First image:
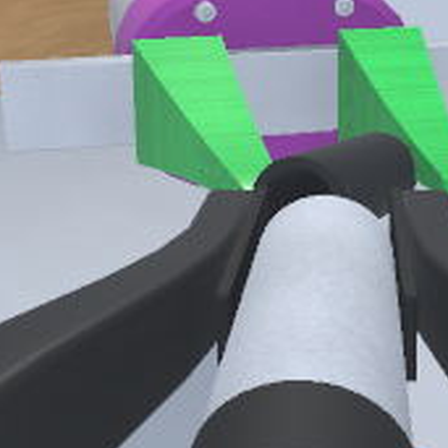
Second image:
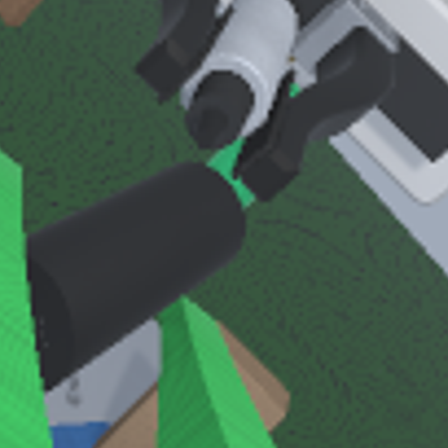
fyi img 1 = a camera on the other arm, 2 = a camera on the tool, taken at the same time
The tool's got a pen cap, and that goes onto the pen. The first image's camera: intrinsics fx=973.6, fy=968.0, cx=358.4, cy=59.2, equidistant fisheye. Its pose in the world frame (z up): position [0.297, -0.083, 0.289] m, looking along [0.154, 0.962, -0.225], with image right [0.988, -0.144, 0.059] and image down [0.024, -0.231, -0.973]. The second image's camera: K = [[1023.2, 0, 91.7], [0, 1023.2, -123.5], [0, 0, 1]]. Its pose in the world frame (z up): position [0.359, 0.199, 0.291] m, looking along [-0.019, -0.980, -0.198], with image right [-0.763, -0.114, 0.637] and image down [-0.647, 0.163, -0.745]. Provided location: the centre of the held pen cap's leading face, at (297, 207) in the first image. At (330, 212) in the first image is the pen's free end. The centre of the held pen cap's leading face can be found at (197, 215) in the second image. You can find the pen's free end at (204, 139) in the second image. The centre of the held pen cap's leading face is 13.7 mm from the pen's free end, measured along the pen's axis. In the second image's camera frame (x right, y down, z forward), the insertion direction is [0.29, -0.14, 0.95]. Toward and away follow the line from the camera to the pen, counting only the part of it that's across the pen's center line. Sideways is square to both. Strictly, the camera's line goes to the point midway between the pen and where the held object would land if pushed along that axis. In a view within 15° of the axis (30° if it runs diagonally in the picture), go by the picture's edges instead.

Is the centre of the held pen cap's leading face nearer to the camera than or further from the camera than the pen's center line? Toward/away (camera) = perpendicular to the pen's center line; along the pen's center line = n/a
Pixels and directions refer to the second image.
Further
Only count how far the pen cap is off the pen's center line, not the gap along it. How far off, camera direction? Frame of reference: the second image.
5.0 mm too far from the camera.
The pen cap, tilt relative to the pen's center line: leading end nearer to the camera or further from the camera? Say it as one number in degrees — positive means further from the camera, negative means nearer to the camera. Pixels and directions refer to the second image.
0
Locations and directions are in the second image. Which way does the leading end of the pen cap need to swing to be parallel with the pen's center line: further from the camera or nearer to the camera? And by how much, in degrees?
0°
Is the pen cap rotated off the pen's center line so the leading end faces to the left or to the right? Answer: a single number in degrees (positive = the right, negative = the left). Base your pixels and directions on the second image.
18
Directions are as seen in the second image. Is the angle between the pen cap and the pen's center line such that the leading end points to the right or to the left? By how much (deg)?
Right, 18°
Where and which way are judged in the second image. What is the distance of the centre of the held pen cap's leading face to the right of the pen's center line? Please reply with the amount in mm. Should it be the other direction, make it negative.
3.8
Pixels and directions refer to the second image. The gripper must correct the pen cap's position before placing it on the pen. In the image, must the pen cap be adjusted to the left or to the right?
To the left
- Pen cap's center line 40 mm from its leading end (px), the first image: (371, 175)
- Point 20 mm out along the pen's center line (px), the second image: (178, 193)
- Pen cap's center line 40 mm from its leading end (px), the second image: (38, 309)
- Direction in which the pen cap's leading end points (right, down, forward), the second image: [0.55, 0.00, 0.83]
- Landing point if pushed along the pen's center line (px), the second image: (214, 176)
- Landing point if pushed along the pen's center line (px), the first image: (291, 234)
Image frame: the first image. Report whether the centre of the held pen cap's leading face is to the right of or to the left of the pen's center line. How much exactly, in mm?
Left, 4.8 mm
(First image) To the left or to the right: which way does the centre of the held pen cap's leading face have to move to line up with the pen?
Right
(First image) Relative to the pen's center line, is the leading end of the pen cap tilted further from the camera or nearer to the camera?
Nearer
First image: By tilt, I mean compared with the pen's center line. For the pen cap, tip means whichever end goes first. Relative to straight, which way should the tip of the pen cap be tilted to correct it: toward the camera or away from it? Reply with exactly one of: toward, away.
away
